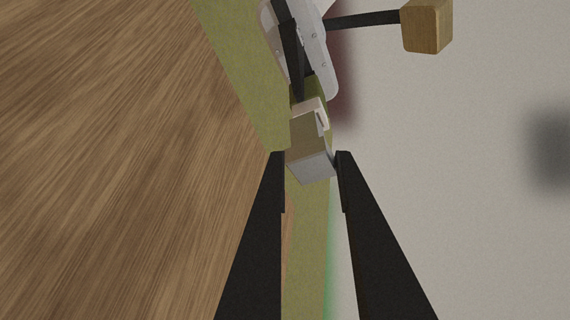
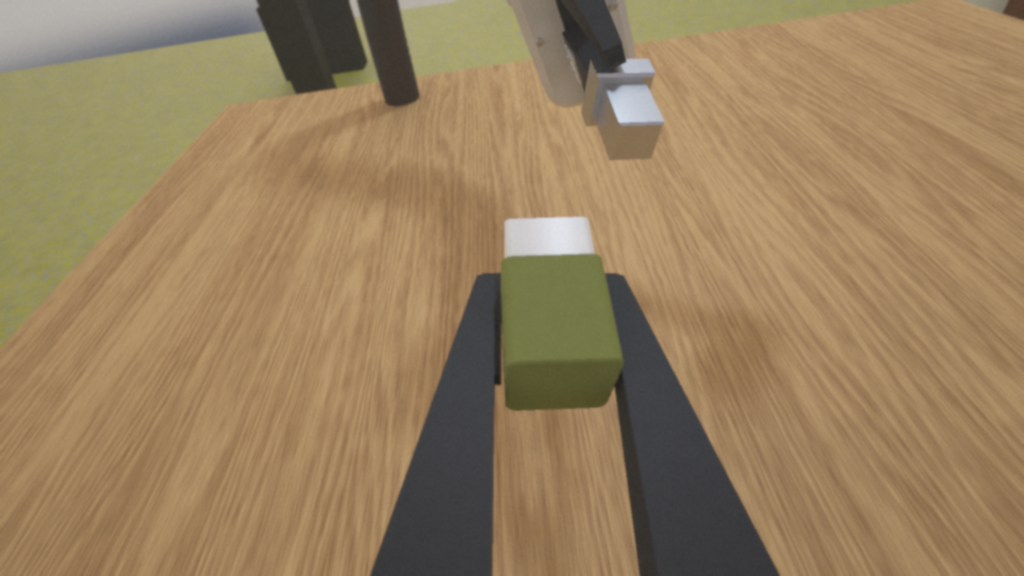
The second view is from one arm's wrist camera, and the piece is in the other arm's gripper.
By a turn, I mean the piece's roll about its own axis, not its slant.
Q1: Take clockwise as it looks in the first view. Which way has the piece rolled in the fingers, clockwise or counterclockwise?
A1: counterclockwise

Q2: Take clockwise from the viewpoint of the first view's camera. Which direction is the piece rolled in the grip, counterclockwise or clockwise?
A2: counterclockwise

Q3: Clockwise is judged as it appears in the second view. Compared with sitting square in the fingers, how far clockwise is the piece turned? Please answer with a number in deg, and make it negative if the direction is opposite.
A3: 25

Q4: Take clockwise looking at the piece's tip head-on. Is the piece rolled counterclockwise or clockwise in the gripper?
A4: clockwise

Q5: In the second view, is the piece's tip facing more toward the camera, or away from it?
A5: toward

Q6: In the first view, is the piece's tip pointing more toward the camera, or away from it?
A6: away
